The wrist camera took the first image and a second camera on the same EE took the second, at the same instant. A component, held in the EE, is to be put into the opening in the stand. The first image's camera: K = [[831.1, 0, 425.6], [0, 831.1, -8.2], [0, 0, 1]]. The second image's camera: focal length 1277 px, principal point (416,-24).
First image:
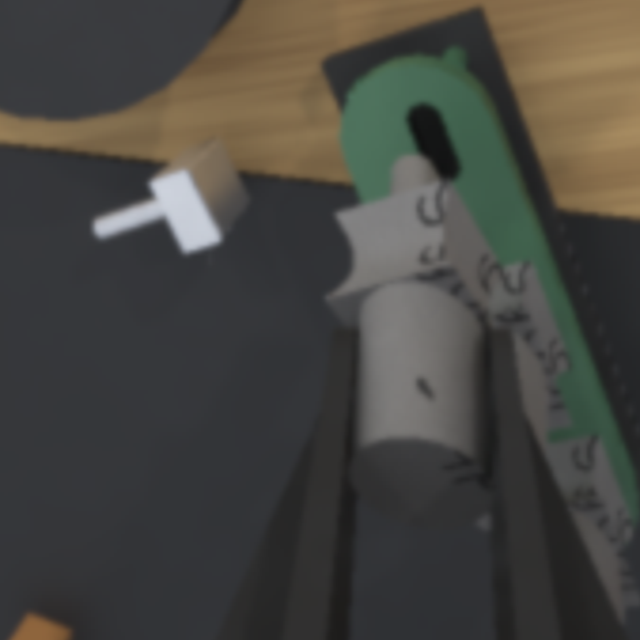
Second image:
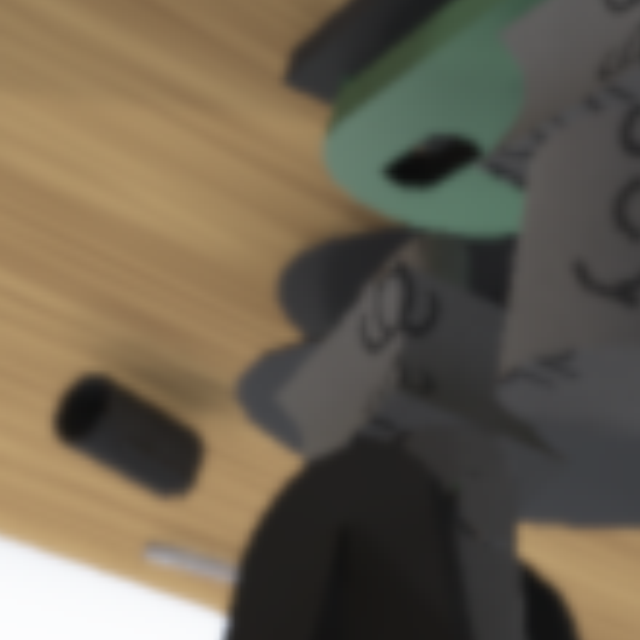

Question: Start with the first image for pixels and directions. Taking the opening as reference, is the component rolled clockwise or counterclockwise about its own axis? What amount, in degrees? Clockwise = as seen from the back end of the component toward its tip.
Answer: counterclockwise, 1°
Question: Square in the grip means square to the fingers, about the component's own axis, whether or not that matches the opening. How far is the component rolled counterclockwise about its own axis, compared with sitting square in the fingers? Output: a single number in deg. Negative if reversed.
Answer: 24
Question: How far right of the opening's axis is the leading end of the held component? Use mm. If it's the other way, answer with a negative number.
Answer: 1
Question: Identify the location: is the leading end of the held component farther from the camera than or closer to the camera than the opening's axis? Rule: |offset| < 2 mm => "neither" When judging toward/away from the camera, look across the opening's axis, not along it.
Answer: neither
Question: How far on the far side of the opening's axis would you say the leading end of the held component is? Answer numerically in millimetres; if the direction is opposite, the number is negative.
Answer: 1
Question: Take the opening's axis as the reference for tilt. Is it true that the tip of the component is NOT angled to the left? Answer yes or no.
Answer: no
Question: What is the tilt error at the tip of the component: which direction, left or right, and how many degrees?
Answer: Left, 15°
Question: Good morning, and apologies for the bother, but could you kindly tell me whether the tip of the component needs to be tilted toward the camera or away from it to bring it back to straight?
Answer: Away
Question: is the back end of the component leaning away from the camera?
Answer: yes
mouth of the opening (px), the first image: (433,143)
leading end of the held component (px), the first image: (423,186)
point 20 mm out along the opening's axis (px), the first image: (414,193)
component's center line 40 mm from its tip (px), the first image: (422,414)
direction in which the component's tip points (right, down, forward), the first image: [0.00, -0.55, 0.83]
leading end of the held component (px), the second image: (412,274)
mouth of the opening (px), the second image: (430,162)
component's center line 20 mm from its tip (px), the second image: (411,427)
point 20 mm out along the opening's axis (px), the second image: (398,321)
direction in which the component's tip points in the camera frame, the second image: [0.00, -0.55, 0.83]
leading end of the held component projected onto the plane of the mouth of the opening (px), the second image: (435,158)
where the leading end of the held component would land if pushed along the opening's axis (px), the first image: (437,149)
